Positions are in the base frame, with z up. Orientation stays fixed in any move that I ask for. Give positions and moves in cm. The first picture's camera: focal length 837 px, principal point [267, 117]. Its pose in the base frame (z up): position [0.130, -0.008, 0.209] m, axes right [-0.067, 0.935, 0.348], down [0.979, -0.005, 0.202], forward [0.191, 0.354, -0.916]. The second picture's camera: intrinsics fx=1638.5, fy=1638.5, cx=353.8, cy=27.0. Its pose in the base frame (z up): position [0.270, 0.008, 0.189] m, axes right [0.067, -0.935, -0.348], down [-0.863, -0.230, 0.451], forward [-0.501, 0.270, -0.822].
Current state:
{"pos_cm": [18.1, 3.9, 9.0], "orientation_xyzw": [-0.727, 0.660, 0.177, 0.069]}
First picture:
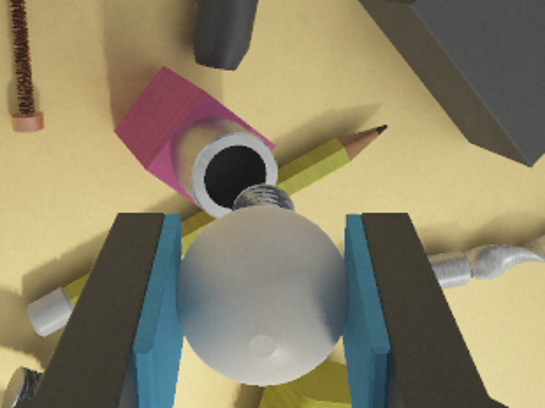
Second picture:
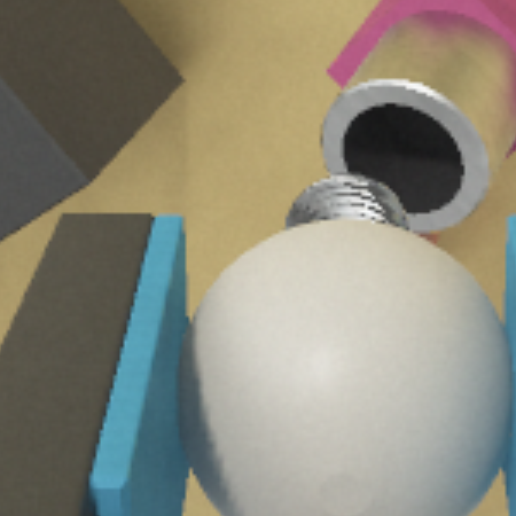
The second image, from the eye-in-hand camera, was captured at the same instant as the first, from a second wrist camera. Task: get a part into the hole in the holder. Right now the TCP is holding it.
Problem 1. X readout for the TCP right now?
18.1 cm
